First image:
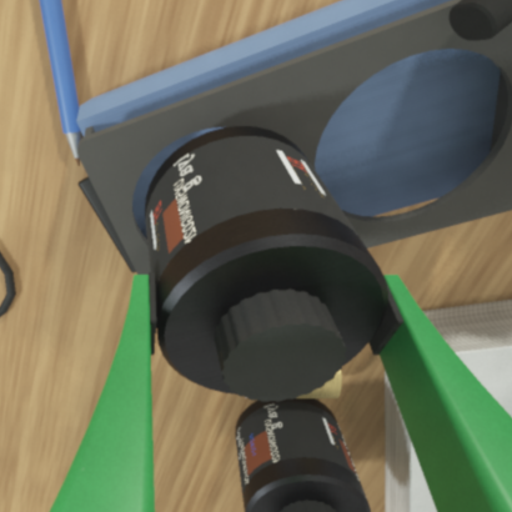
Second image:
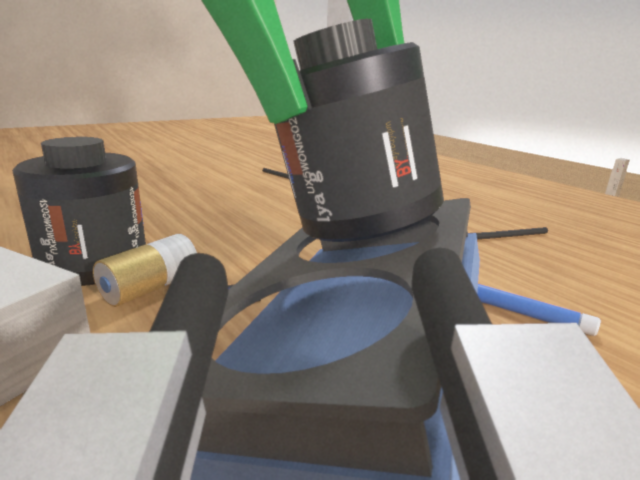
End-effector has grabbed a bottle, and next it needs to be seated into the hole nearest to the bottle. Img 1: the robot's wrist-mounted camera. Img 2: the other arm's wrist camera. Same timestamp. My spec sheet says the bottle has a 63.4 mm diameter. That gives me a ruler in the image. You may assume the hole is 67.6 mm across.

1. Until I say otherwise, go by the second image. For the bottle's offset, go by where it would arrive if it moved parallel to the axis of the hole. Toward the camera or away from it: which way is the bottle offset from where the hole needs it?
Toward

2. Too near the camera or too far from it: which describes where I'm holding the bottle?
Too near the camera.

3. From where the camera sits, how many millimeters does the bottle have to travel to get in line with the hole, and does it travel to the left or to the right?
5 mm, to the left

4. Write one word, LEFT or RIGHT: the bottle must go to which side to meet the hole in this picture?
LEFT

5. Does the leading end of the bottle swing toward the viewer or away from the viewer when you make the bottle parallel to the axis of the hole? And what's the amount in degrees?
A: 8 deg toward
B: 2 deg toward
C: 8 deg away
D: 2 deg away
B
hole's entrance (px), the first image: [215, 206]
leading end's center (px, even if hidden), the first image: [227, 204]
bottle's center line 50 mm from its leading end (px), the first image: [258, 293]
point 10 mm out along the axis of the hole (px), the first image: [218, 220]
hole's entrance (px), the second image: [365, 234]
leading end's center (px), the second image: [372, 215]
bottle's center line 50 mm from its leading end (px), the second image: [347, 101]
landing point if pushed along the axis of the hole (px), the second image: [376, 236]
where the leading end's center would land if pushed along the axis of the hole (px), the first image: [223, 189]

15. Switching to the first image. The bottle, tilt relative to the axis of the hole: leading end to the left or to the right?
left

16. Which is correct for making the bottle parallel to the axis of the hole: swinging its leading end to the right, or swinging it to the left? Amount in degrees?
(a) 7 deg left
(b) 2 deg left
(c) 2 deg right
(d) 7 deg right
c
